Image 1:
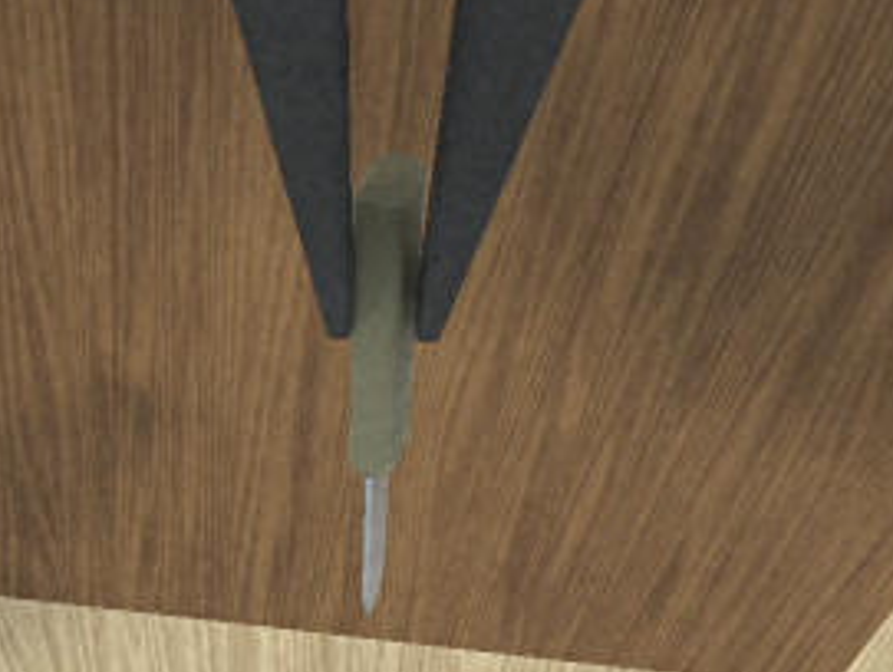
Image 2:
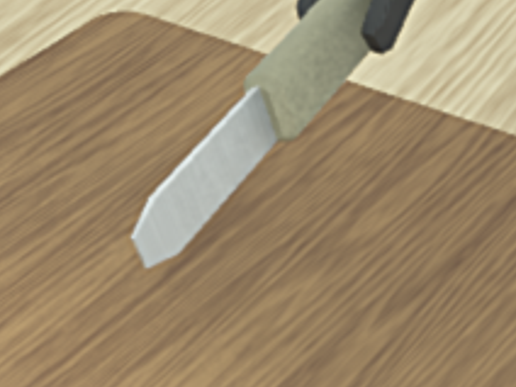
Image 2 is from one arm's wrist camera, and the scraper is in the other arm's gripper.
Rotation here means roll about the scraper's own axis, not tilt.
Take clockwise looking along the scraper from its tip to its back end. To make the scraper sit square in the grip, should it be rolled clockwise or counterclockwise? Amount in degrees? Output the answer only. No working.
Clockwise, 17 deg
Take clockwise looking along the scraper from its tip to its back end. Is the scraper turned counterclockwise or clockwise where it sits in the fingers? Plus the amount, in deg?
Counterclockwise, 17 deg
